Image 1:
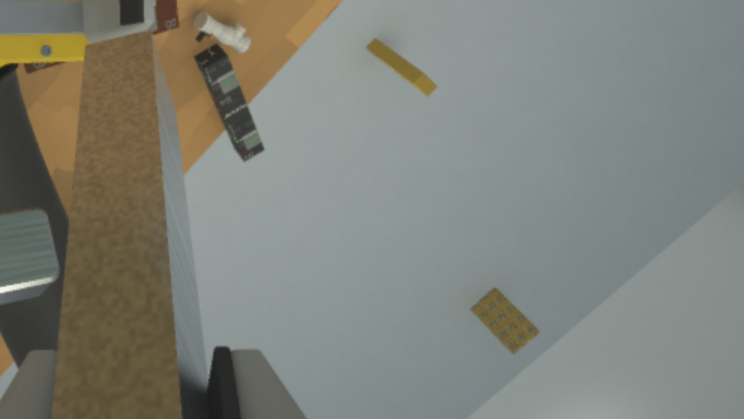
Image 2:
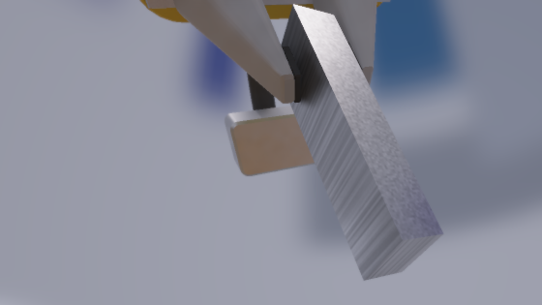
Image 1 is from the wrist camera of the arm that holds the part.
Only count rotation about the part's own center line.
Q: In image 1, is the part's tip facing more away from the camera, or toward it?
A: Away
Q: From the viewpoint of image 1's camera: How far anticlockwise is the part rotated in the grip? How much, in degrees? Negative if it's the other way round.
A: 16
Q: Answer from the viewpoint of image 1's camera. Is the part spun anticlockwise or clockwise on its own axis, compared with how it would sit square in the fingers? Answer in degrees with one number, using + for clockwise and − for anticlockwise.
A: -16
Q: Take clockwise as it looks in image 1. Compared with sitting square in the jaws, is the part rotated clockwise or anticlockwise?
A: Anticlockwise
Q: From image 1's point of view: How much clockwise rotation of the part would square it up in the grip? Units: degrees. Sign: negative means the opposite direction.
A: 16
